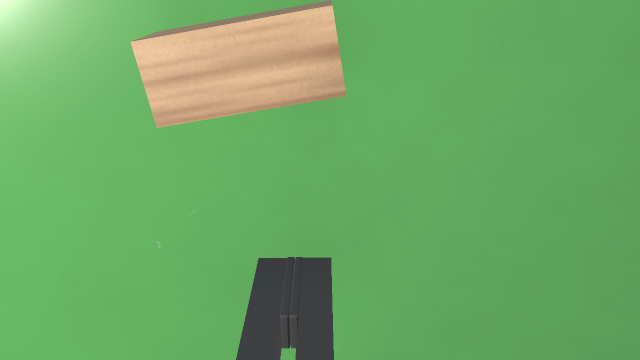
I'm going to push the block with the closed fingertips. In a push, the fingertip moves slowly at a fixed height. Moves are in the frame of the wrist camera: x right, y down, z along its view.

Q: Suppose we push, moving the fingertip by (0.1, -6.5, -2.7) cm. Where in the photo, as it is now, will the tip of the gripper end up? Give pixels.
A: (294, 63)

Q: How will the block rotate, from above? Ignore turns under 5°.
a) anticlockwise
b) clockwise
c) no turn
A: a

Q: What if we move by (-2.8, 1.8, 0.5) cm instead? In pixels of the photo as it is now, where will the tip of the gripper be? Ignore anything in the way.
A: (216, 318)
